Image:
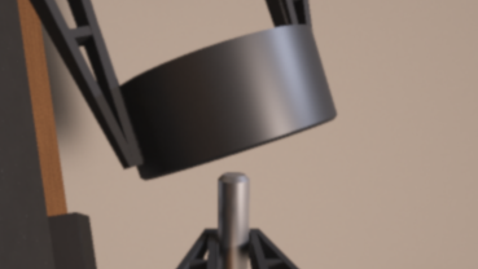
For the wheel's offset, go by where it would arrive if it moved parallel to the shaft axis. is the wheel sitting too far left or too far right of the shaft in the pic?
too far right
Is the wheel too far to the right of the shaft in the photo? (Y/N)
Y
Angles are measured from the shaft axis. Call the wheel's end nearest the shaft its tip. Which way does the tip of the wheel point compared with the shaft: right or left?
Right
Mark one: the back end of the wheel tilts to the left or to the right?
left
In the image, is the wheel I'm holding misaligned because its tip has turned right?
Yes
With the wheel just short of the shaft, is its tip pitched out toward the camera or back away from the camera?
Out toward the camera
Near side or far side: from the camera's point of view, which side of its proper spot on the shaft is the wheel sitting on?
Near side
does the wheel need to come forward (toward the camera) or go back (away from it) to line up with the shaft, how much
back, 9.6 mm
